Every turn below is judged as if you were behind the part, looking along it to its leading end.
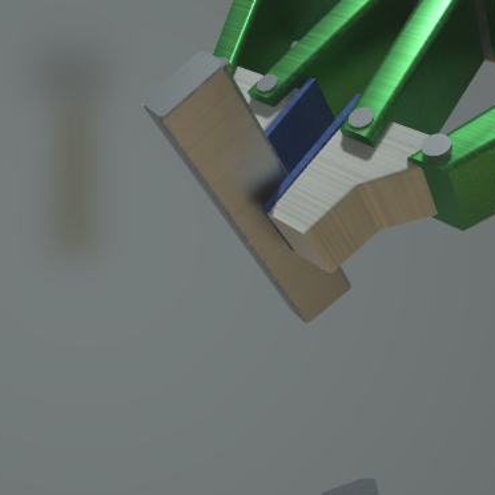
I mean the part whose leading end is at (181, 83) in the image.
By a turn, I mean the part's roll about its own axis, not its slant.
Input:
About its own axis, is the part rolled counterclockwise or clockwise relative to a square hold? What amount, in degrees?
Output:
9° counterclockwise

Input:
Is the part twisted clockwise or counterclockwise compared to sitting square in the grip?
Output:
counterclockwise
